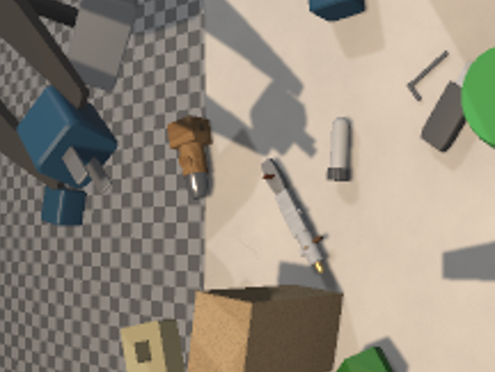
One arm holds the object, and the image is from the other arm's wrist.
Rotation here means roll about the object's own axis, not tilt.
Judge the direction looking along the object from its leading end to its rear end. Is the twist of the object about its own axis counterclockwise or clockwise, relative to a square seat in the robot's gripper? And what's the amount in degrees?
23 degrees clockwise

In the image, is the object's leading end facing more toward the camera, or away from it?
toward

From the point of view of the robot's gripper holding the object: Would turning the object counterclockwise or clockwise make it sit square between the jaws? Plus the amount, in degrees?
23 degrees clockwise

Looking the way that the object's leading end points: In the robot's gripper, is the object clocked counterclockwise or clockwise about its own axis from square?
counterclockwise
